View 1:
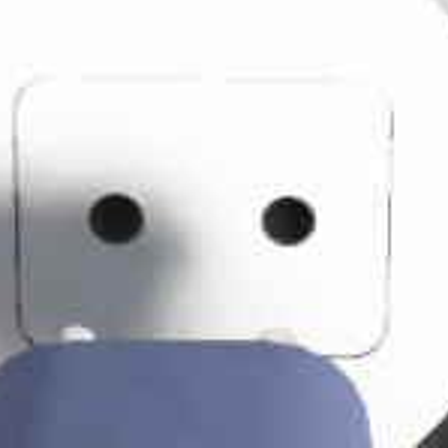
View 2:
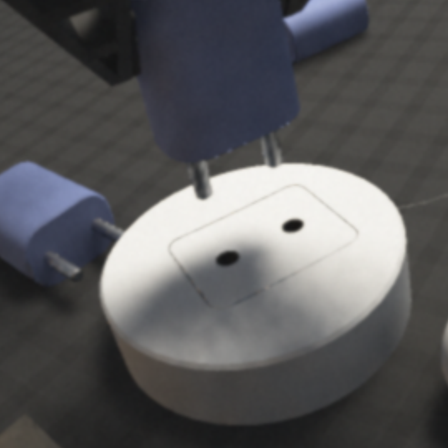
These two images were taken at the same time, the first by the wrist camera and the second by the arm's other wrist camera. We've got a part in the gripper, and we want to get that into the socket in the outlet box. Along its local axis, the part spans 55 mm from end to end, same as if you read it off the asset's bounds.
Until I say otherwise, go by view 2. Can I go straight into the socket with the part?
No. Move the part 1.1 mm to the right and 1.2 mm away from the viewer. Then guide it straight in.
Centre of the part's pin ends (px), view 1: (177, 344)
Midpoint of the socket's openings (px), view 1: (202, 220)
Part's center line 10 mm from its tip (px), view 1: (172, 415)
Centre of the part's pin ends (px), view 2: (240, 180)
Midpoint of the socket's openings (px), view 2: (260, 241)
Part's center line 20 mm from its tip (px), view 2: (223, 108)
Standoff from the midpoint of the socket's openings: 21.0 mm
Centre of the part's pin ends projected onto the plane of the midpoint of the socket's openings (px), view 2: (257, 245)
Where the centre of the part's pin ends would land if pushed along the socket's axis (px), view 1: (188, 226)
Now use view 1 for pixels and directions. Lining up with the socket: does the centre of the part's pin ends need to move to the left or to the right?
Right
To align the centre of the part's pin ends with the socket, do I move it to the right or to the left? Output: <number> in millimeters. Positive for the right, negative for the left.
1.4
